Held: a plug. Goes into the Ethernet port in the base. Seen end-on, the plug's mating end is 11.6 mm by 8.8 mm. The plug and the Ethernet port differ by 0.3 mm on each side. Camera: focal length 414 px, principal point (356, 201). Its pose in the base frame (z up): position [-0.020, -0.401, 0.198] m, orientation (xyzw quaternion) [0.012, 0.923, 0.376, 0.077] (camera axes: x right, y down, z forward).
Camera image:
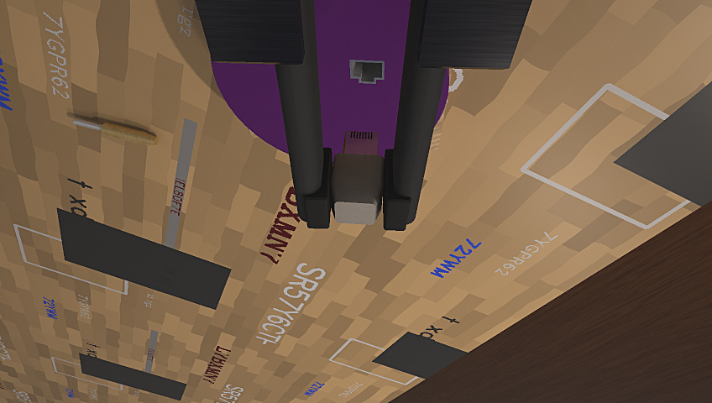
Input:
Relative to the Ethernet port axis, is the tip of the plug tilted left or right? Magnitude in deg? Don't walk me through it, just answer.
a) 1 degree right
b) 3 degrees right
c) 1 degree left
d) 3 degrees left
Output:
d

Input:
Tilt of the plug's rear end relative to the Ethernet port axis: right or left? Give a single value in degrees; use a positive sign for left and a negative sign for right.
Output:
-3

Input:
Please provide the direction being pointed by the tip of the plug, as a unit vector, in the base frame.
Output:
[0.06, -0.10, -0.99]

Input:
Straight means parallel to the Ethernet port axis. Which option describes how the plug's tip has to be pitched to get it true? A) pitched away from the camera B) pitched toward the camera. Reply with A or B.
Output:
B

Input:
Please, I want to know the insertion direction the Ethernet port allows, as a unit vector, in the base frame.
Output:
[-0.01, -0.16, -0.99]

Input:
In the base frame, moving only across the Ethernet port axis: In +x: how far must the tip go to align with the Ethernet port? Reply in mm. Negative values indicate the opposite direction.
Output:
2.3

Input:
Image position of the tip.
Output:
(361, 138)

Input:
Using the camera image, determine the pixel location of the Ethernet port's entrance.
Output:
(367, 69)

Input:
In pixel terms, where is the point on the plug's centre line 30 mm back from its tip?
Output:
(355, 202)

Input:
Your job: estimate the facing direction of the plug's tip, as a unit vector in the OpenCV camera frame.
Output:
[0.07, -0.76, 0.64]

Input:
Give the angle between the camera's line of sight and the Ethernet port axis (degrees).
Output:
37 degrees

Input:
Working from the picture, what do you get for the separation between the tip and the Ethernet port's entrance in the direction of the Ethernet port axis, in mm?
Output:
37.7 mm

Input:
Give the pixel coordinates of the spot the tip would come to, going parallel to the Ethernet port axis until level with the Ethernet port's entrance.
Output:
(372, 72)

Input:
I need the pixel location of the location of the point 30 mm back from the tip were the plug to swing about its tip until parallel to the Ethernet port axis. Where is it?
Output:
(350, 206)

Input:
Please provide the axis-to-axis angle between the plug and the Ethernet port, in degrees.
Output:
5 degrees
